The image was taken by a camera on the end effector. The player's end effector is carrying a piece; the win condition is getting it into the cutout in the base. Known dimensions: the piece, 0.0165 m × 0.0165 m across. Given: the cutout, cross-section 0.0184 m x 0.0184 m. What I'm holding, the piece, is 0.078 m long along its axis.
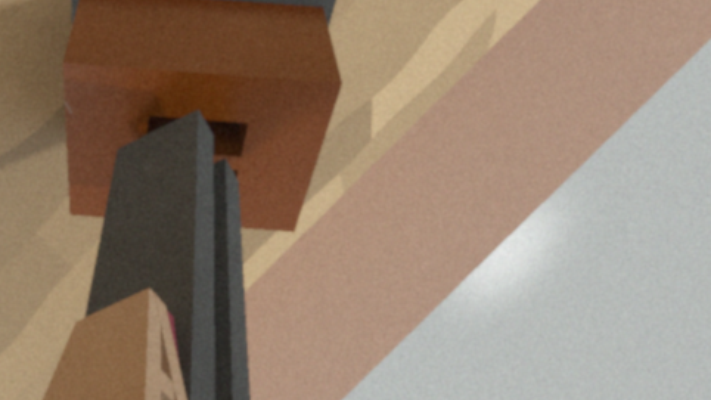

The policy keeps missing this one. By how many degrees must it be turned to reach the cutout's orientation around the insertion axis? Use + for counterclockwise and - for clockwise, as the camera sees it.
-34°

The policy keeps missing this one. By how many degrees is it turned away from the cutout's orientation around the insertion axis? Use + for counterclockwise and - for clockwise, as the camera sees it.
34°

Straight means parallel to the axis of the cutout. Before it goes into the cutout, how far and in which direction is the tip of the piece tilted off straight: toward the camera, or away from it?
6° away from the camera

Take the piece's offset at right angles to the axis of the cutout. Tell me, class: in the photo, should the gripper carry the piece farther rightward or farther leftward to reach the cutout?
It should carry it farther rightward.

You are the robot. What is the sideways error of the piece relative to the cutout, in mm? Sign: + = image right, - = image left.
-2.5 mm

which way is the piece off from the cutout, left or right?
left

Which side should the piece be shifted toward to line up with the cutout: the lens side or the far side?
the far side
